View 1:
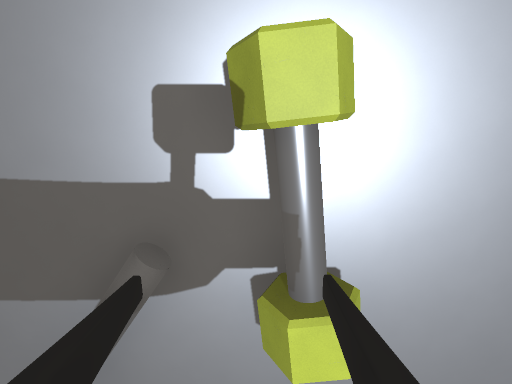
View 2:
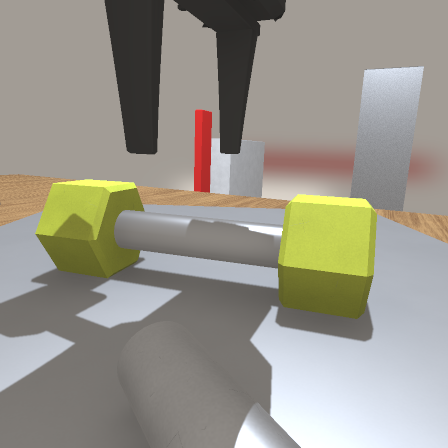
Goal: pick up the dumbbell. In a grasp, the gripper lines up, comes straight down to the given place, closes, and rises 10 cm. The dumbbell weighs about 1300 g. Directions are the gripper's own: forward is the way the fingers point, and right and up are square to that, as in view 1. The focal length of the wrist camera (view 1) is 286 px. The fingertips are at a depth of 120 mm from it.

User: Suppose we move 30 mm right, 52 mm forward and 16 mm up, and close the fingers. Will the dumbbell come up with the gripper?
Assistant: Yes.
